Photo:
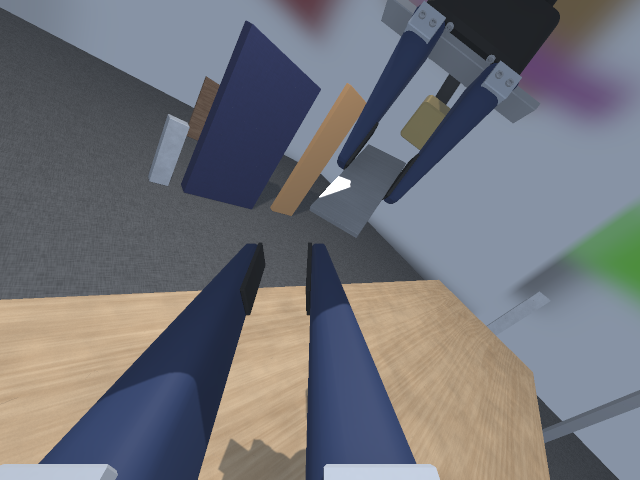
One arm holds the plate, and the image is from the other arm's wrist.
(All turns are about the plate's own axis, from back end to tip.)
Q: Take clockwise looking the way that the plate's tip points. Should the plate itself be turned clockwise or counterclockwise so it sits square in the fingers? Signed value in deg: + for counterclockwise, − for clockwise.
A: +12.1

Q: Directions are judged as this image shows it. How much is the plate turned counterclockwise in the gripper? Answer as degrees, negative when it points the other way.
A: +12.1

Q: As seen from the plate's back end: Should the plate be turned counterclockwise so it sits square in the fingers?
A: yes
